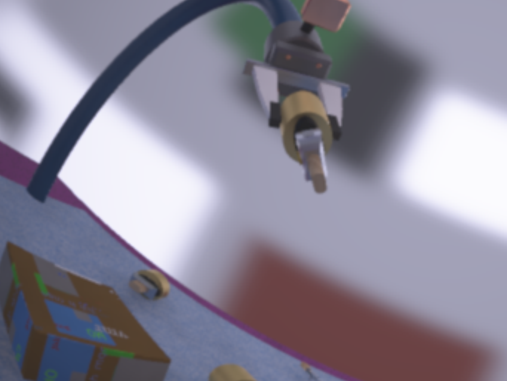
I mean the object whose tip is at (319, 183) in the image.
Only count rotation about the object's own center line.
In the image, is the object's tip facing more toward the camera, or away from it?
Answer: toward
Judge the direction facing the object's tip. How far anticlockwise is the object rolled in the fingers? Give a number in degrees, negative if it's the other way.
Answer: 26
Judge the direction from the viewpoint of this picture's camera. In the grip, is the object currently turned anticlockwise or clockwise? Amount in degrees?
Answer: anticlockwise, 26°
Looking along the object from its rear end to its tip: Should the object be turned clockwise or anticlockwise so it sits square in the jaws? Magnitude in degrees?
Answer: anticlockwise, 26°
